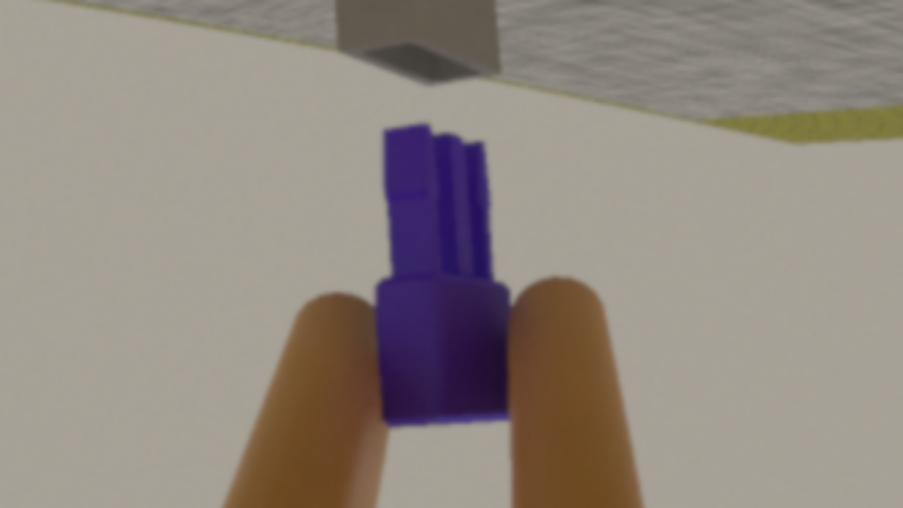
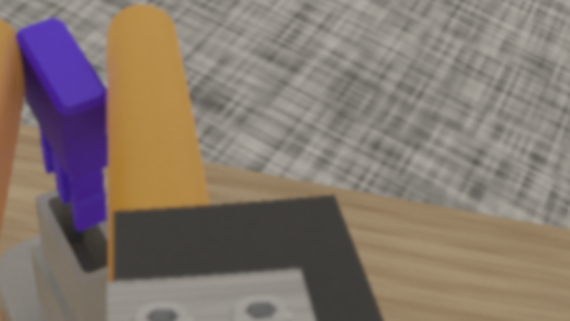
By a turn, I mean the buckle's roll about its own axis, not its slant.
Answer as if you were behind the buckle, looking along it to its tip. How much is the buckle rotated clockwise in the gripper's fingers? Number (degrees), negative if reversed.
-23
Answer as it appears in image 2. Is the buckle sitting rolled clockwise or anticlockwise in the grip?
Anticlockwise
